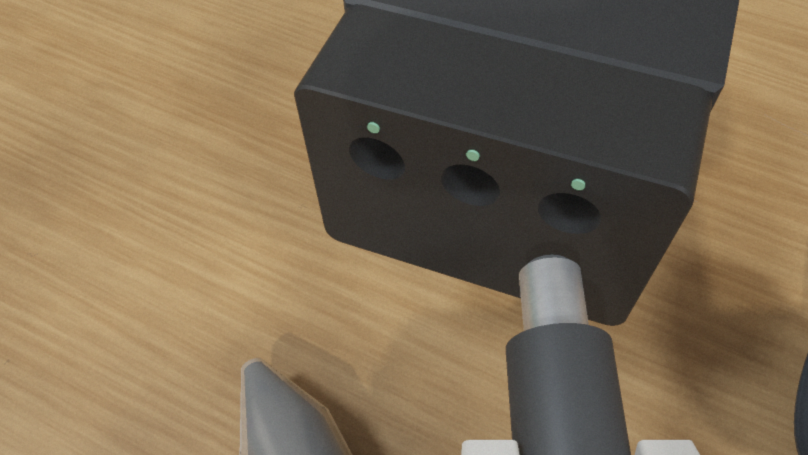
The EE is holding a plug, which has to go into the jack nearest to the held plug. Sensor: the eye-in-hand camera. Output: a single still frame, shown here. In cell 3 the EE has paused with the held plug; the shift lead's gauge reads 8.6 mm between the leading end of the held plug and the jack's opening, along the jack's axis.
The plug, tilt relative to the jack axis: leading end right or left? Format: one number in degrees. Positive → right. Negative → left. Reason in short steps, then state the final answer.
Leading end at (548, 265)
20 mm back along its center line: (562, 384)
If it were straight, that would be at (514, 377)
The difference has a component of 48.6 px right
At about 7.08 px/mm, that's 48.6 / 7.08 = 6.9 mm
Its rear end leans asin(6.9 / 20) = 20° that way, so its leading end points left
Answer: -20
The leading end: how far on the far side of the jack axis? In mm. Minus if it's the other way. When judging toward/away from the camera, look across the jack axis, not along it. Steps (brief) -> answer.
Leading end at (548, 265), jack at (569, 213)
Gap along the axis ≈ 8.6 mm
Pushed straight in, it lands at (561, 223)
Its miss has a component of 11.8 px away from the camera
Scale that way ≈ 3.63 px/mm
Offset = 11.8 / 3.63 = 3.3 mm
Answer: 3.3
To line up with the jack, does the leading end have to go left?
no
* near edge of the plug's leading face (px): (551, 254)
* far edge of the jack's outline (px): (563, 231)
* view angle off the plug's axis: 59 deg
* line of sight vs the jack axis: 53 deg
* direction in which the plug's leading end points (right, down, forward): [0.00, -0.84, 0.53]
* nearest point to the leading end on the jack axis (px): (556, 256)
